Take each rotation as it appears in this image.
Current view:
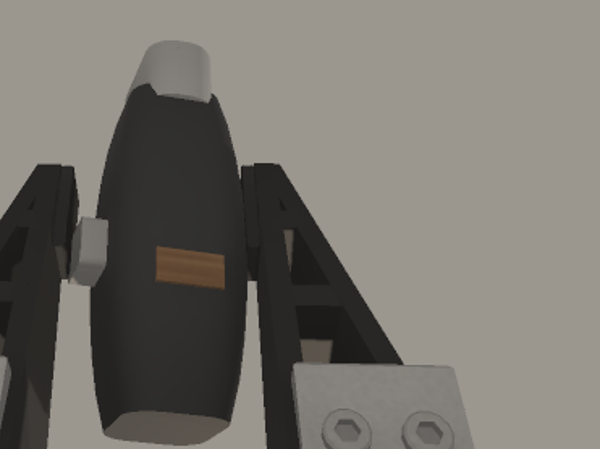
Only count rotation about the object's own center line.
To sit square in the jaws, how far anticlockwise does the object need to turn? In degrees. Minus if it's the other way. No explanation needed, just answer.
+17
